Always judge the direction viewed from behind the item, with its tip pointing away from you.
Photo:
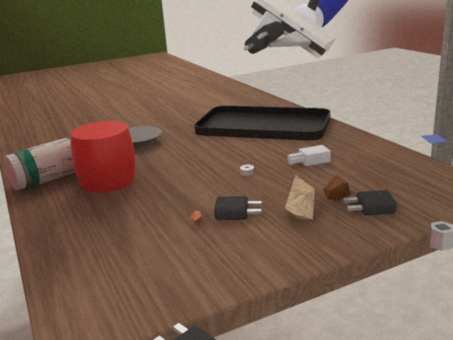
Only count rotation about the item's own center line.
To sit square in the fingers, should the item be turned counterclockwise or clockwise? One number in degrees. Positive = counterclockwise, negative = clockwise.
-20.6

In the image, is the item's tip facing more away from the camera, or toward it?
toward

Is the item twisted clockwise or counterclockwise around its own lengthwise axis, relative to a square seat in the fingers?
counterclockwise
